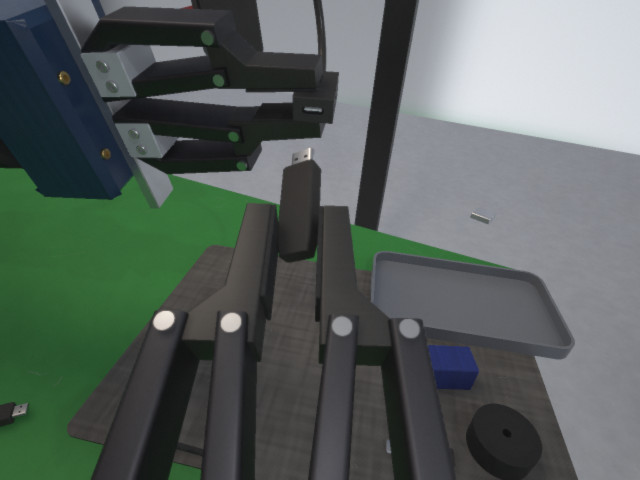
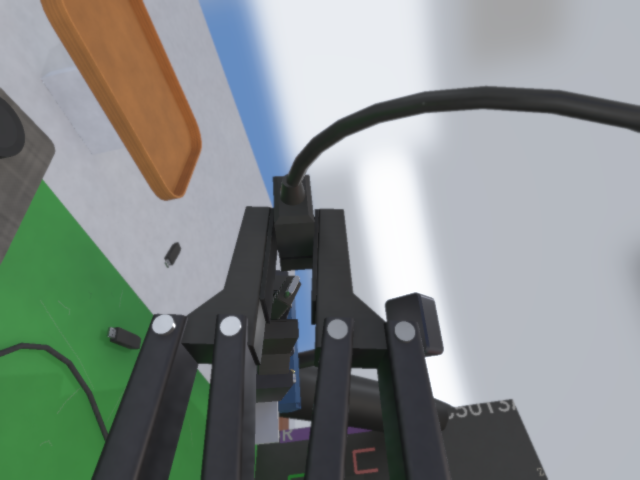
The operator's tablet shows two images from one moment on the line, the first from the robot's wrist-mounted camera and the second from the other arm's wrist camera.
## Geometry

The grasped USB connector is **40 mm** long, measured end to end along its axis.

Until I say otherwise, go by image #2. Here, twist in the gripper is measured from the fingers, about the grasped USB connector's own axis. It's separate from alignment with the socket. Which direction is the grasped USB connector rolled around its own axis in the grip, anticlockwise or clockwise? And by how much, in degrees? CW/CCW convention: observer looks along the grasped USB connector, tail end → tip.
28 deg anticlockwise
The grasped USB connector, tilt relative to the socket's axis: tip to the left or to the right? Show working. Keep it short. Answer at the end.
Tip at (294, 284)
30 mm back along its center line: (276, 306)
If it were straight, that would be at (296, 311)
The difference has a component of 19.0 px to the left
At about 2.2 px/mm, that's 19.0 / 2.2 = 8.6 mm
Its tail end leans asin(8.6 / 30) = 17° that way, so its tip points to the right
Answer: right
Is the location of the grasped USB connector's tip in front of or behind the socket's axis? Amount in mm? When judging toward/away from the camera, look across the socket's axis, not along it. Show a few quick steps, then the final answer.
Image #2: tip at (294, 284), socket at (295, 248)
Image #1: tip at (303, 152), socket at (312, 110)
Let g be the gap along the axis, d the offset away from image #2's camera, and s the offset to the right in image #2
s ≈ -1.5 mm
In image #2 it looks 13.7 mm out along the axis: 0.5 g - 0.87 d - 0.01 s = 13.7
In image #1 it looks 0.5 mm across the axis (right is positive): 0.98 d - 0.22 s = 0.5
Solving: g = 27.7 mm, d = 0.2 mm
Answer: 0.2 mm behind
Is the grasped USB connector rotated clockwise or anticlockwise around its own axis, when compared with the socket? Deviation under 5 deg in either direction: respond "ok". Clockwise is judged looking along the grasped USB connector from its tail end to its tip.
anticlockwise
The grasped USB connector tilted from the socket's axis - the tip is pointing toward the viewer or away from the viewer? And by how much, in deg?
5 deg toward
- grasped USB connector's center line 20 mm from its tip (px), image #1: (300, 201)
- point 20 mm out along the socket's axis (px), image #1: (305, 136)
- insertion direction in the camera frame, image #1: [0.11, -0.70, 0.70]
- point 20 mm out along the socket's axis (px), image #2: (297, 275)
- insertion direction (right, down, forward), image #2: [0.03, -0.52, -0.86]
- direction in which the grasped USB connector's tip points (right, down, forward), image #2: [0.32, -0.44, -0.84]
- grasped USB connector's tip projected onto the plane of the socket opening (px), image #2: (291, 248)
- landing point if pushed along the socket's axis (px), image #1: (313, 114)
